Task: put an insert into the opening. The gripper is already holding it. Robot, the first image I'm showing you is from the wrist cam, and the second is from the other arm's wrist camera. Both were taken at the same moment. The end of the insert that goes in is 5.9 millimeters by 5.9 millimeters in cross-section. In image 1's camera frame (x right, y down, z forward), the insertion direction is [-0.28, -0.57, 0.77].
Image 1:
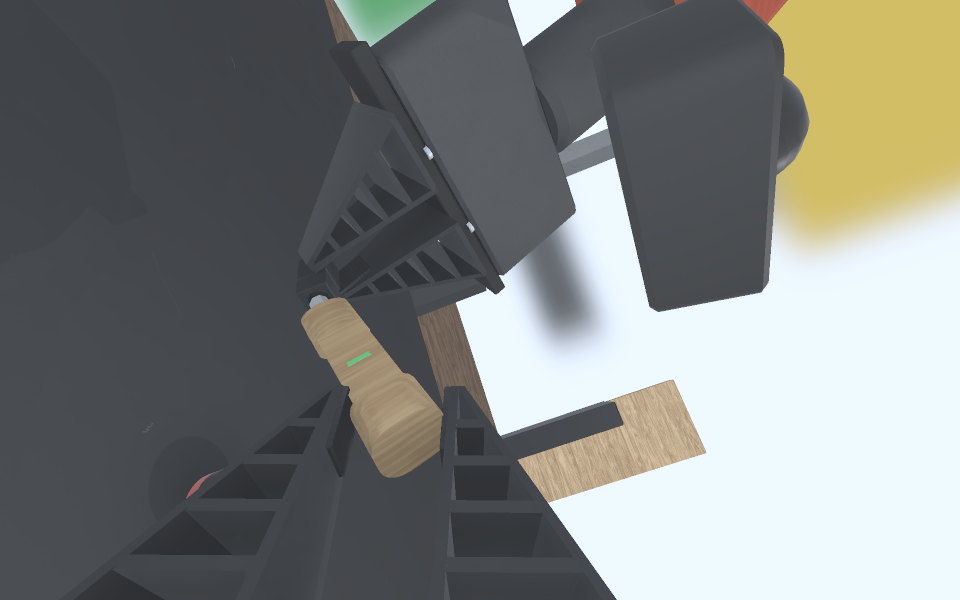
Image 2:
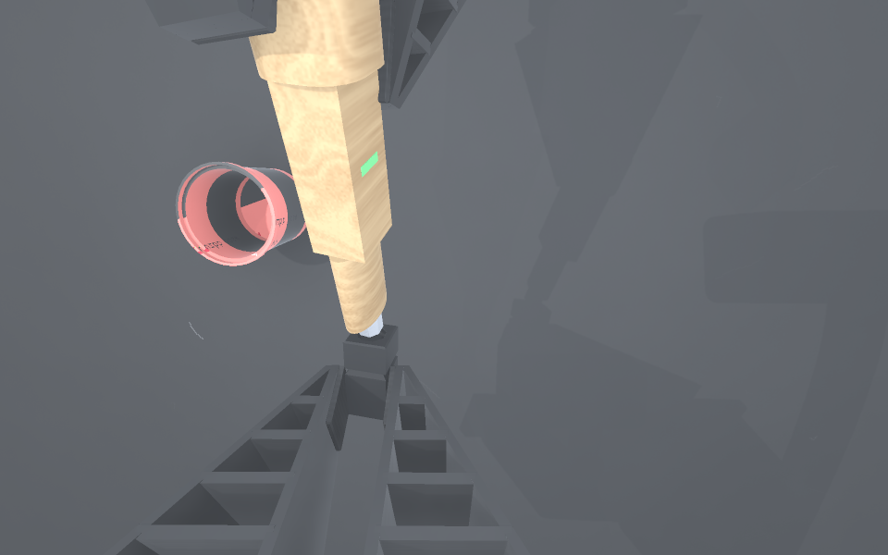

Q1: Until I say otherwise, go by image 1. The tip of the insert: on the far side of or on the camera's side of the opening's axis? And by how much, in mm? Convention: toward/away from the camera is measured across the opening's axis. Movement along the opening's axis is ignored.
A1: 0.4 mm to the far side
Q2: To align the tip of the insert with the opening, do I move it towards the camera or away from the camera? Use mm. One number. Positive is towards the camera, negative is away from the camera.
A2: 0.4
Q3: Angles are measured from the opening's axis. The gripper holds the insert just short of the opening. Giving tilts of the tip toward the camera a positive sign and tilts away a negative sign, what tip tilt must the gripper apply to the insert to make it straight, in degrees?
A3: +10°
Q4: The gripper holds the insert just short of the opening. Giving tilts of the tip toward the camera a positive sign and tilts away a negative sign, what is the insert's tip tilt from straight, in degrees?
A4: -10°
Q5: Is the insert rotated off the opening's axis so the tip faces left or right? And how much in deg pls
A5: 16 deg left
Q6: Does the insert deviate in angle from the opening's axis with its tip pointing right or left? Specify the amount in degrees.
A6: 16 deg left
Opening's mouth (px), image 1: [318, 299]
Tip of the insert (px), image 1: [319, 303]
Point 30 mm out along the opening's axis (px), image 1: [317, 360]
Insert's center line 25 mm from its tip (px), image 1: [342, 338]
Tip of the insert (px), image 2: [370, 327]
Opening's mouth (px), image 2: [371, 333]
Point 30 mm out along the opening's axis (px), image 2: [368, 214]
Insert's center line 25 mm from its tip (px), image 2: [356, 247]
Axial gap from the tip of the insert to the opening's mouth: 1.5 mm
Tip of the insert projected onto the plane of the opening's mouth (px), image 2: [370, 332]
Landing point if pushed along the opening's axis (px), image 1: [319, 300]
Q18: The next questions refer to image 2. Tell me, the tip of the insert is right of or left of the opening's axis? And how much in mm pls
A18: 0.3 mm left
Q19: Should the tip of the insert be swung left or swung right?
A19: It should be swung left.
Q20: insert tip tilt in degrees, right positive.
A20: 5
